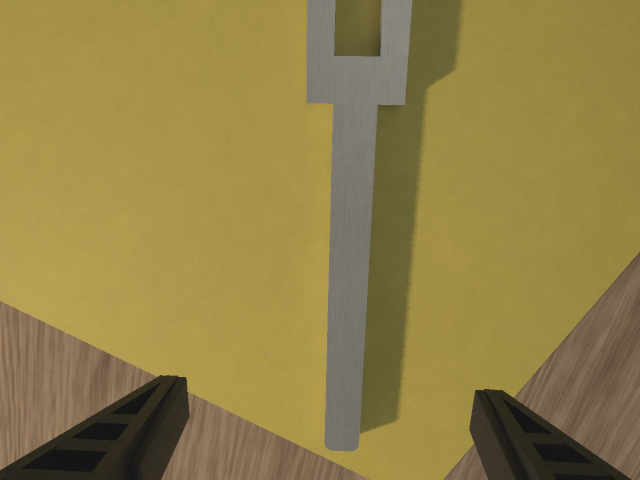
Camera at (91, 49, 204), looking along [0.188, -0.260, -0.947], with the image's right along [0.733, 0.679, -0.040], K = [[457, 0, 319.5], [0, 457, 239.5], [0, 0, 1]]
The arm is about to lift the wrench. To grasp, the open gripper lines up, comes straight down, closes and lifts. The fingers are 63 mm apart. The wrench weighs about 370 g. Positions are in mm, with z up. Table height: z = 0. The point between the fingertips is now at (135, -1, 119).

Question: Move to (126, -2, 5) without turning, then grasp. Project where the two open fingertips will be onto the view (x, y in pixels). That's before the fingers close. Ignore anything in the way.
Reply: (251, 225) and (389, 230)

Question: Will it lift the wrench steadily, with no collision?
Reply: Yes.
